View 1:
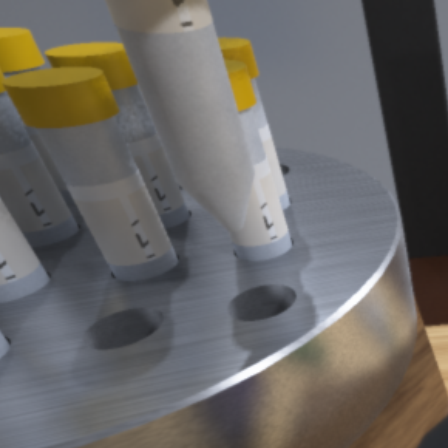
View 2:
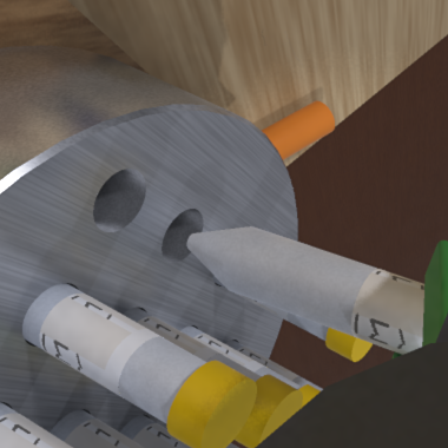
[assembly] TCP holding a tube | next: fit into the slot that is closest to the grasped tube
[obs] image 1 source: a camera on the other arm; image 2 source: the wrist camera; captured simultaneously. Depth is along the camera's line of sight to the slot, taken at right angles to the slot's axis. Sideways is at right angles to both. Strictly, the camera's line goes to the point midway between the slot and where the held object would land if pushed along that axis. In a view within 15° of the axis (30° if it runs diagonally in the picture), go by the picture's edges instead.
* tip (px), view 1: (234, 226)
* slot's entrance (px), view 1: (262, 301)
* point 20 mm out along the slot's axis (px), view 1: (240, 240)
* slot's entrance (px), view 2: (120, 200)
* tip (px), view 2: (192, 241)
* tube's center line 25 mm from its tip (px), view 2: (277, 271)
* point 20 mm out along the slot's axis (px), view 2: (181, 232)
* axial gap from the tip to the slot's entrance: 24 mm
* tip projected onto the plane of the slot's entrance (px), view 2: (119, 204)
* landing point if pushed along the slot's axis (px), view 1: (260, 300)
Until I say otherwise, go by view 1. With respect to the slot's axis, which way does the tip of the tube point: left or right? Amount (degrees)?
1° left
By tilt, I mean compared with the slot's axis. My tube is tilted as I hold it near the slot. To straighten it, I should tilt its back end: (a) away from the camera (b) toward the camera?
a
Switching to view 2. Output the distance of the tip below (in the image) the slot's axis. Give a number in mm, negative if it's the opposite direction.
1
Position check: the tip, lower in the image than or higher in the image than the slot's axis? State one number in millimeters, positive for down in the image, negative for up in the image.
1
